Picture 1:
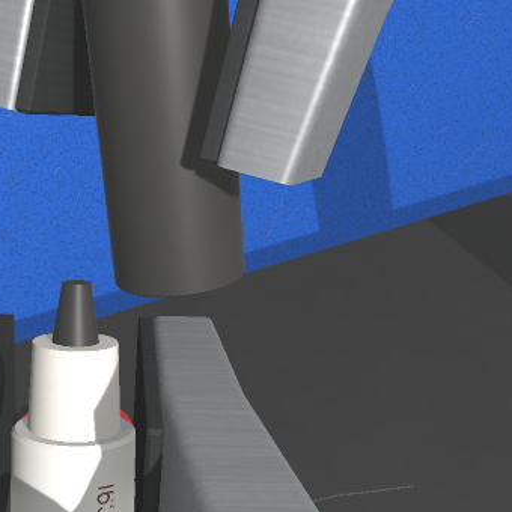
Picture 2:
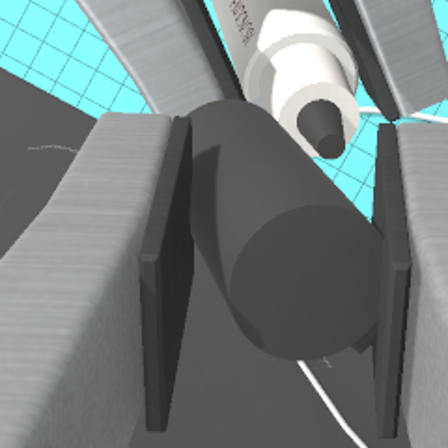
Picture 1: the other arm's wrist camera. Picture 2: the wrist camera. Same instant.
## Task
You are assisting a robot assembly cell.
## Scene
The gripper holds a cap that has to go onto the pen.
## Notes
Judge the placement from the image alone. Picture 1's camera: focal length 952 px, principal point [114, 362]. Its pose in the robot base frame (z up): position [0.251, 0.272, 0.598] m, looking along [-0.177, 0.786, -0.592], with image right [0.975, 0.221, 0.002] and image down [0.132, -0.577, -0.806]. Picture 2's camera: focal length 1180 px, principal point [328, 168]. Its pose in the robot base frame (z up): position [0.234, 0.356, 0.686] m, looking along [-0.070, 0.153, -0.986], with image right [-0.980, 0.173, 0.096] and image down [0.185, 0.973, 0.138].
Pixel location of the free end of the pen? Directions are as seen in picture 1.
[76, 282]

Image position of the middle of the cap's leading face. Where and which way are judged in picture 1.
[179, 276]

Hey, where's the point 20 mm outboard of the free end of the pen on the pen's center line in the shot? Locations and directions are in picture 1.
[79, 128]

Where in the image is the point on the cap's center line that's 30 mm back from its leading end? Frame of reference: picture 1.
[157, 30]

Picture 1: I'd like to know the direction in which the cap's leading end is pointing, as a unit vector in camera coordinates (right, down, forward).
[0.11, 0.92, 0.38]

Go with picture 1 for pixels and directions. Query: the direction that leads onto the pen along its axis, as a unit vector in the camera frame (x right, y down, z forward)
[-0.03, 0.97, 0.25]

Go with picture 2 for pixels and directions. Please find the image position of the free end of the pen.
[331, 147]

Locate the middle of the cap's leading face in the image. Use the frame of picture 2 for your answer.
[226, 160]

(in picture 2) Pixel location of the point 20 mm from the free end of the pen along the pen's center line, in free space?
[367, 225]

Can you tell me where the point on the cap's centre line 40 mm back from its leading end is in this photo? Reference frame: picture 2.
[311, 282]

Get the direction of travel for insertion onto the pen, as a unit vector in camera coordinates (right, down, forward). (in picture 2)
[-0.21, -0.48, 0.85]

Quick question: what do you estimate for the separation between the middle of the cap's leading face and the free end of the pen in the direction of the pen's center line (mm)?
2.0 mm

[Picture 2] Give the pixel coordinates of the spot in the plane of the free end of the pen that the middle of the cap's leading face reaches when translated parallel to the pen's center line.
[224, 153]

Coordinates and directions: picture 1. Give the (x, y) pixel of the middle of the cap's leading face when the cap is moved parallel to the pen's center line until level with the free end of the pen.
[178, 292]

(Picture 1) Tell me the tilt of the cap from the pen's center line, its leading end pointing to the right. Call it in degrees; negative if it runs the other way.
8

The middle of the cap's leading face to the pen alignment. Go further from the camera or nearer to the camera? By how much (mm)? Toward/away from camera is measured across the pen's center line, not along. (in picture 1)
further, 5.1 mm

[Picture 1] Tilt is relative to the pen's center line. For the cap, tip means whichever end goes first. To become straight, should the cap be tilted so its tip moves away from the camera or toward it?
It should be tilted so its tip moves toward the camera.

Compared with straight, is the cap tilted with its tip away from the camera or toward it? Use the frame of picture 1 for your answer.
It's tilted with its tip away from the camera.
